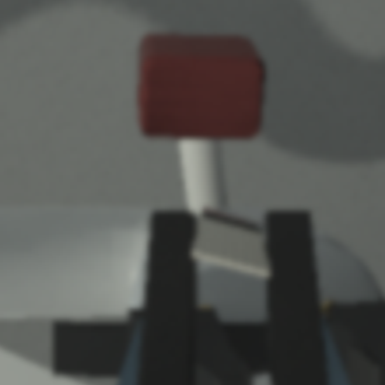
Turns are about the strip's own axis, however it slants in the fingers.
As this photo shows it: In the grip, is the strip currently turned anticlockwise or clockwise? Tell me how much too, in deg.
17° clockwise

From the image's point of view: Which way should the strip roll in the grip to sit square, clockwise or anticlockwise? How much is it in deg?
17° anticlockwise

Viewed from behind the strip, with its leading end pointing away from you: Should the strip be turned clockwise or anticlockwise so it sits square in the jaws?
Anticlockwise

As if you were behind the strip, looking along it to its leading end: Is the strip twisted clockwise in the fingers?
Yes

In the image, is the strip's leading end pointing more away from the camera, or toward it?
Away
